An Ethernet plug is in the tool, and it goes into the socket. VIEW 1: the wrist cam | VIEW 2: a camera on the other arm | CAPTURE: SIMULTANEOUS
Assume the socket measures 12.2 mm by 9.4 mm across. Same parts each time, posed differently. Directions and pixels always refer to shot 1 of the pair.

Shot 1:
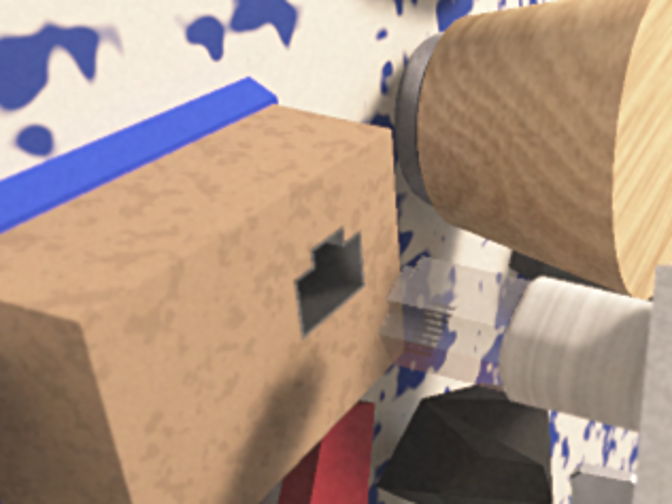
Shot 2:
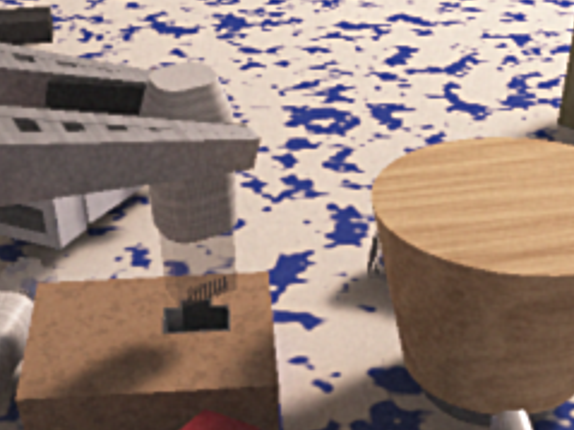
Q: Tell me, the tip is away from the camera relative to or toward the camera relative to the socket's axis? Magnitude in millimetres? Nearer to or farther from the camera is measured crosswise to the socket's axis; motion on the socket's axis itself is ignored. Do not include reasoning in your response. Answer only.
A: away, 2.5 mm
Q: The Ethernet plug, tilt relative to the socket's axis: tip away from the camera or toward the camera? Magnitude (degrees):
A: 0 degrees

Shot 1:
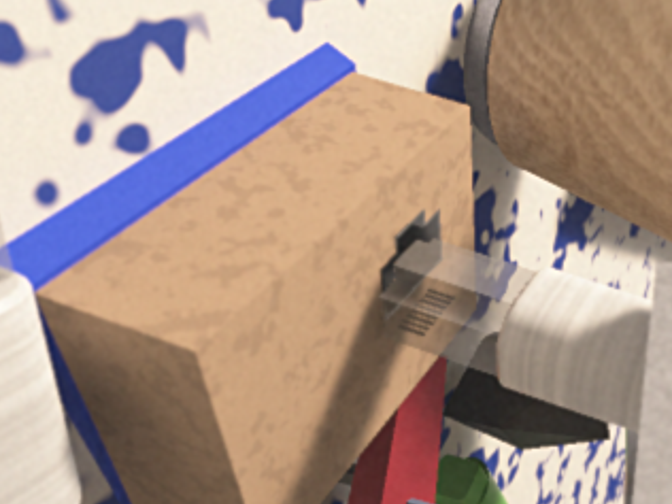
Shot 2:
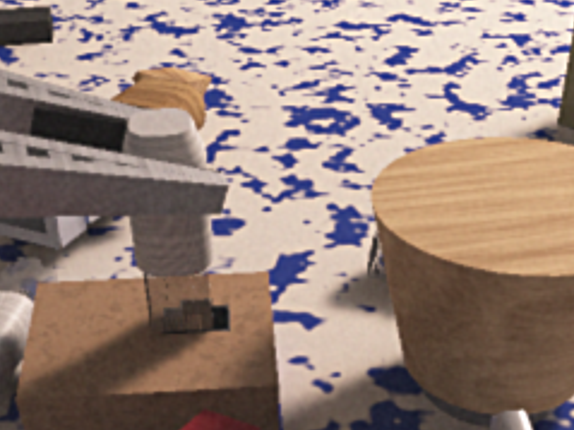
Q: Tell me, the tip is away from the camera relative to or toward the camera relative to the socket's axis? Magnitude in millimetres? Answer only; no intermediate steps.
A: toward, 1.0 mm
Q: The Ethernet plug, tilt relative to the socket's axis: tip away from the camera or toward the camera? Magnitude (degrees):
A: 0 degrees

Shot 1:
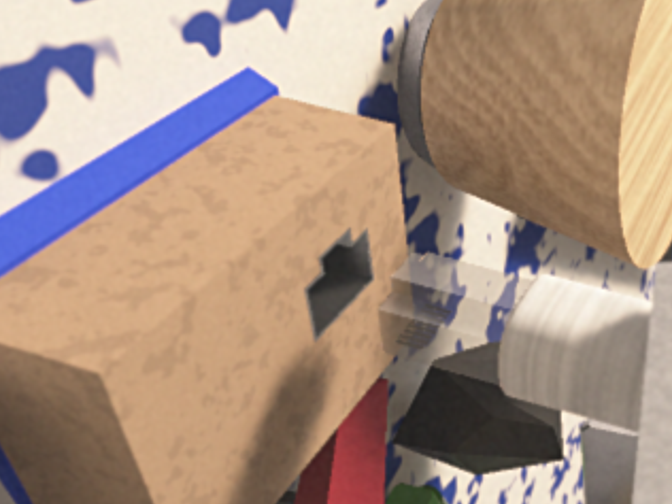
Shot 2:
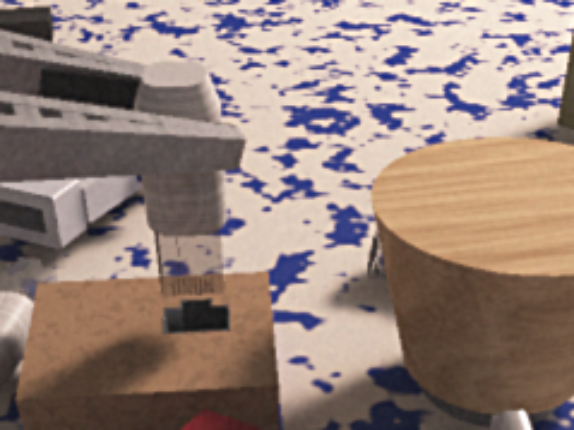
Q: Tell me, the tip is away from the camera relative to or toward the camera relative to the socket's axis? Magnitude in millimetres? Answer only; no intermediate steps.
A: 0.0 mm
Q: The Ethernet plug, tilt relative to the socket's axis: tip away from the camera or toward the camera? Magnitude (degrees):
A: 0 degrees

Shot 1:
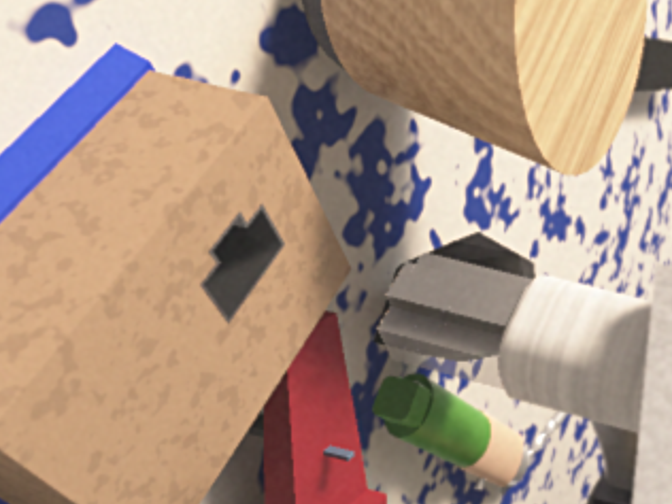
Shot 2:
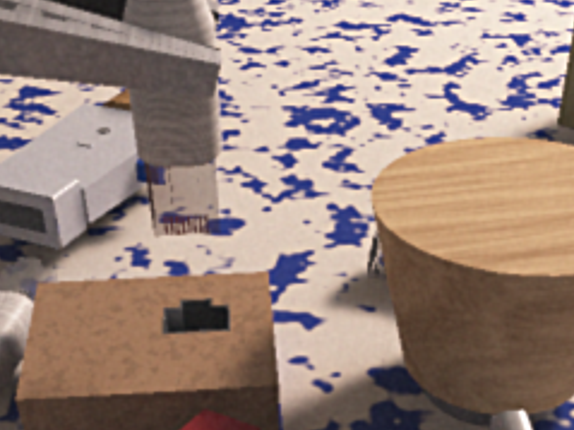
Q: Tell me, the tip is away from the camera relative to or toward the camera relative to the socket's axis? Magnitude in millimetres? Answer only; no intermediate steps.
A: 0.0 mm
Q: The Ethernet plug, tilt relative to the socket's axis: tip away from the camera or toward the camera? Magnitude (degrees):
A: 0 degrees
